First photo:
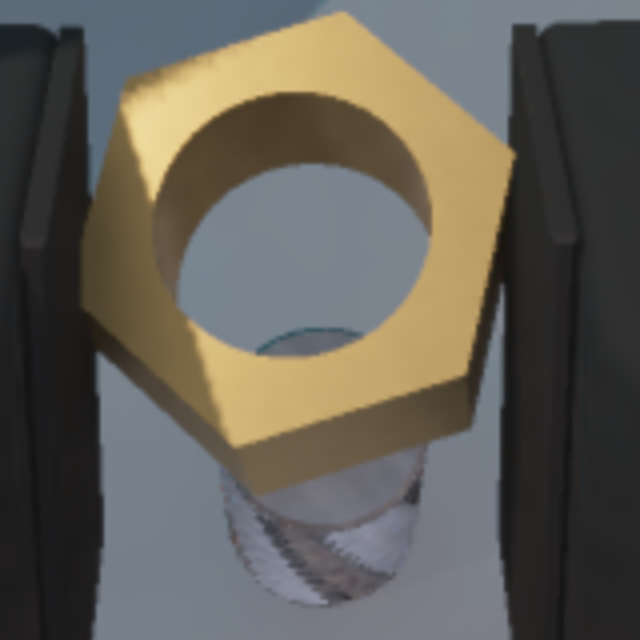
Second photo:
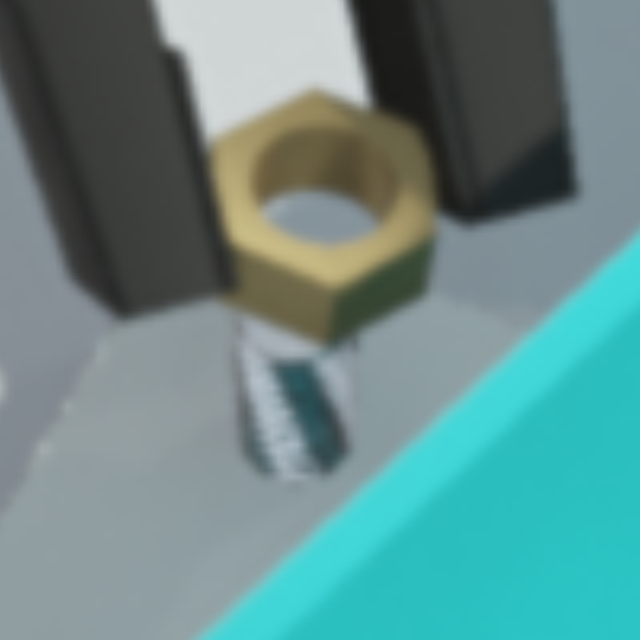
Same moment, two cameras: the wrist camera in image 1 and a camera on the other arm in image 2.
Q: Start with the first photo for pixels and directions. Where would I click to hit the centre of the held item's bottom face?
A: [308, 287]

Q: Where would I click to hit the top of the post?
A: [323, 426]

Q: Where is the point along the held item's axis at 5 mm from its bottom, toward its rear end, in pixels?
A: [296, 240]

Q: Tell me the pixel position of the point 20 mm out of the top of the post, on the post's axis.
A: [327, 255]

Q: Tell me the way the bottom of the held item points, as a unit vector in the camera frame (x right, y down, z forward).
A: [0.09, 0.40, 0.91]

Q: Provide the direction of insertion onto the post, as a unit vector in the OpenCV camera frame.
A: [0.00, 0.40, 0.92]

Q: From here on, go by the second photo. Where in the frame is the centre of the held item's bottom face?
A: [315, 251]

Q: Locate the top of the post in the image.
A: [295, 309]

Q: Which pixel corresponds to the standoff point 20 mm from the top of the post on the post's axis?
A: [294, 120]

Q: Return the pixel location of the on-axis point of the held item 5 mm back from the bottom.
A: [322, 202]

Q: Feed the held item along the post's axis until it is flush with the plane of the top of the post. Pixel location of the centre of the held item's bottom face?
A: [315, 337]

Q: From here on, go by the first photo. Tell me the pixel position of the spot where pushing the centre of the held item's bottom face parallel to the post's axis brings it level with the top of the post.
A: [308, 364]

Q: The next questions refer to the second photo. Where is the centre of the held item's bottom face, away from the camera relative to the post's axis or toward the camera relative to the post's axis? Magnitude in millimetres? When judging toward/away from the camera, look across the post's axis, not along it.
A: 2.1 mm toward

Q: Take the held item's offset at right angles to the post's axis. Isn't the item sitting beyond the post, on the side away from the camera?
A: No

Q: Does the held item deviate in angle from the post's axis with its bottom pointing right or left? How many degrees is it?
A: 5° left

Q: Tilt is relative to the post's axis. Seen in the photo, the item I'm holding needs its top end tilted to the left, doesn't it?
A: Yes

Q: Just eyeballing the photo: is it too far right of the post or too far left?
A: It's too far right.

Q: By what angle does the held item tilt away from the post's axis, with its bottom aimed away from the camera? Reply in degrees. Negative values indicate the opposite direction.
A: -1
